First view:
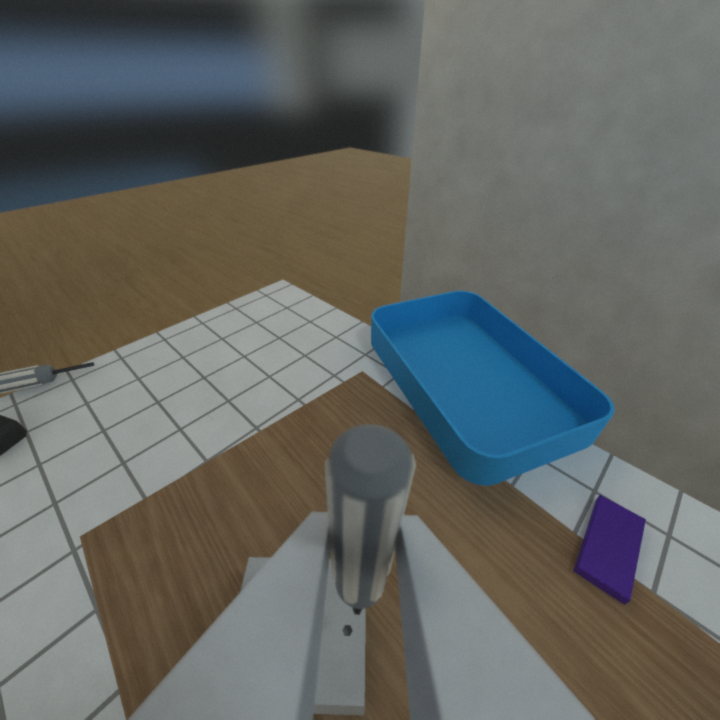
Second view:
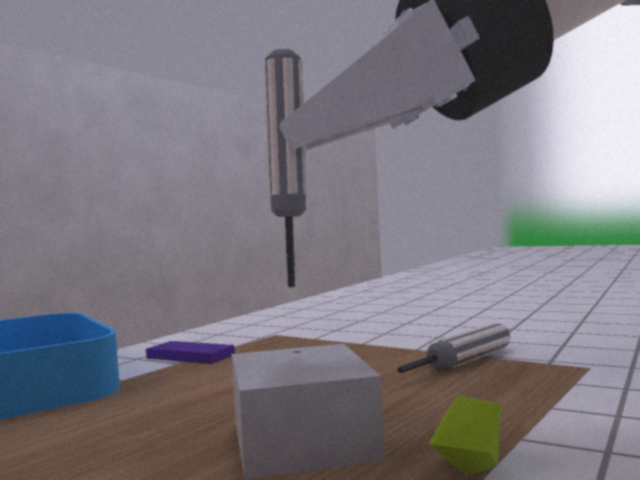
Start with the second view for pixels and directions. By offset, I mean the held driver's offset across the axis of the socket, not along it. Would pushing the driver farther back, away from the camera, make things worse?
Yes

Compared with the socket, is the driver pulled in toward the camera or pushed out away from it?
Pushed out

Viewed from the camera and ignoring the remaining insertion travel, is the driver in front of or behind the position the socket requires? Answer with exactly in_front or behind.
behind

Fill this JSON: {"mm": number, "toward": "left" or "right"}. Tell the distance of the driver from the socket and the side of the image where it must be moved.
{"mm": 0.9, "toward": "right"}

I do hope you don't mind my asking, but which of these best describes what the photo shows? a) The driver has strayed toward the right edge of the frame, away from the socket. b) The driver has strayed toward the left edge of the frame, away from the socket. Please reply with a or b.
b

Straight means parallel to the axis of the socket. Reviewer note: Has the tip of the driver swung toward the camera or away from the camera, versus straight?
The tip has swung 1.9° toward the camera.

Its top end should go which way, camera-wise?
Toward the camera.

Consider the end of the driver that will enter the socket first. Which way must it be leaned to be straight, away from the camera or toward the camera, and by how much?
Away from the camera, 1.9°
